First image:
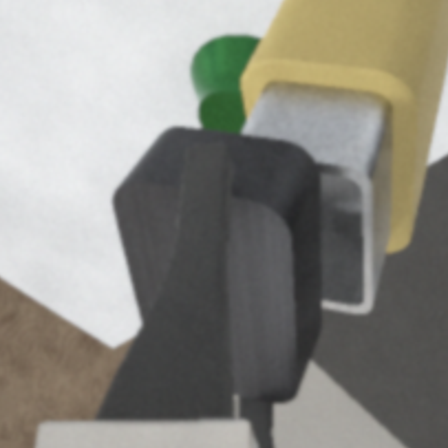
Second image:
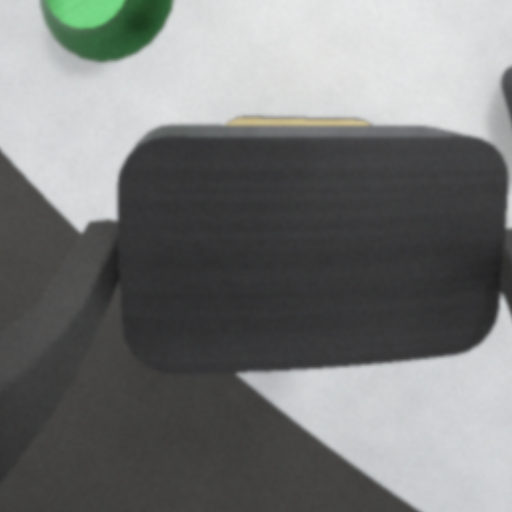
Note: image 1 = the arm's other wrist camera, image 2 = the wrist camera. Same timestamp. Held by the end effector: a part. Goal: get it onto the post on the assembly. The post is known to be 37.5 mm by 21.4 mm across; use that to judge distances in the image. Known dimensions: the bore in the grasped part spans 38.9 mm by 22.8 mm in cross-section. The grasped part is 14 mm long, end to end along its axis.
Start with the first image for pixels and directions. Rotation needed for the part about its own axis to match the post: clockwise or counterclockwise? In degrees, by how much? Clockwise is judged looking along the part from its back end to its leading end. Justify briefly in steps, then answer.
Across its leading end, its midline runs from (170, 229) to (322, 257)
Matched to the post, that would run from (170, 229) to (322, 257)
So it's rolled about 0°
Answer: 0°
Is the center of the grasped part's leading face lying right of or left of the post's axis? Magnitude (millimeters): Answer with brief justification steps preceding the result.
Leading end at (243, 242), post at (306, 241)
Gap along the axis ≈ 4.0 mm
Pushed straight on, it lands at (251, 223)
Its miss has a component of 57.5 px left
Scale that way ≈ 6.25 px/mm
Offset = 57.5 / 6.25 = 9.2 mm
Answer: left, 9.2 mm
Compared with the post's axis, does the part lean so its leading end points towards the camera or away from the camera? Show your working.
If it were straight, the part would be seen about 56° from end-on
It's seen about 47° from end-on
Its back end leans 56 - 47 = 9° towards the camera, so its leading end points away from the camera
Answer: away
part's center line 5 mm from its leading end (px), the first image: (232, 263)
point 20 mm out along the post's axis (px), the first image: (269, 347)
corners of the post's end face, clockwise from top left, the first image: (225, 148), (371, 169), (371, 316), (257, 294)
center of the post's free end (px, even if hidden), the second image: (283, 283)
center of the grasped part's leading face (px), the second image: (300, 226)
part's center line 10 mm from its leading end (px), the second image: (315, 248)
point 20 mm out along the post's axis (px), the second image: (275, 345)
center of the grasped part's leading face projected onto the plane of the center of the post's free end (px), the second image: (301, 219)
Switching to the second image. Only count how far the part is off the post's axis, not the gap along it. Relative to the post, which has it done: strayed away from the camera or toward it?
toward
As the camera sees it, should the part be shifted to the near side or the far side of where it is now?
the far side
